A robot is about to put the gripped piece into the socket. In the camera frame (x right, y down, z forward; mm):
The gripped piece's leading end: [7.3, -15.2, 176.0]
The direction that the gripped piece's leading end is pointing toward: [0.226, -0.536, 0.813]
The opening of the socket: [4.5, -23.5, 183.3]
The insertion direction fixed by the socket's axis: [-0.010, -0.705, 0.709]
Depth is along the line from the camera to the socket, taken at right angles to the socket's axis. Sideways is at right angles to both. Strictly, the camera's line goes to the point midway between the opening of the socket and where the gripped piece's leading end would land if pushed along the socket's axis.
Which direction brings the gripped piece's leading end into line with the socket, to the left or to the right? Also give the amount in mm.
3 mm left

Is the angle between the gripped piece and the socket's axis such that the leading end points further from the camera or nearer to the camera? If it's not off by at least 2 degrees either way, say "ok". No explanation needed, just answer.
Further

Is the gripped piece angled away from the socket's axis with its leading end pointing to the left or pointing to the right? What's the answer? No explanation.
Right

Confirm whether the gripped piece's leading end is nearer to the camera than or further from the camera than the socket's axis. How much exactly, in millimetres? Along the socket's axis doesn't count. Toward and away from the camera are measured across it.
1 mm further
